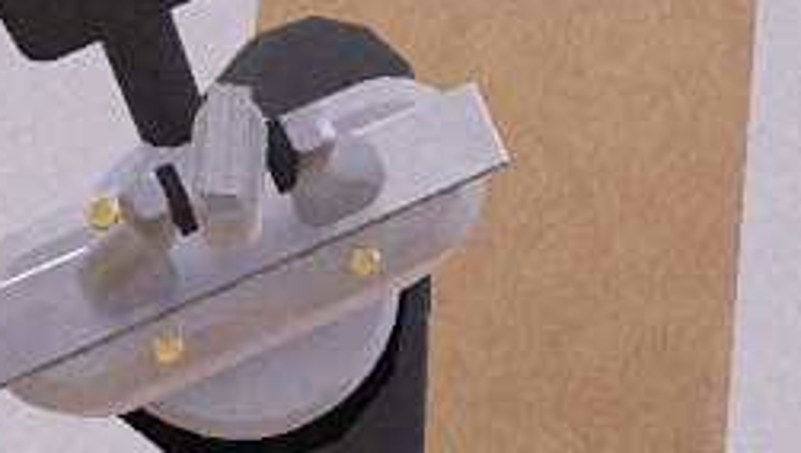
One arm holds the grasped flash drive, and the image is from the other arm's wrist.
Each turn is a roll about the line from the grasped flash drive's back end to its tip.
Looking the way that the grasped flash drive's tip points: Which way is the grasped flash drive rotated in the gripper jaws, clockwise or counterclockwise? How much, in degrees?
Counterclockwise, 29.3 degrees

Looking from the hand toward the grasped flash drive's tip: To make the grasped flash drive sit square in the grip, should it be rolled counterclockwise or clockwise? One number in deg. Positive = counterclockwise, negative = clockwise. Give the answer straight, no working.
-29.3
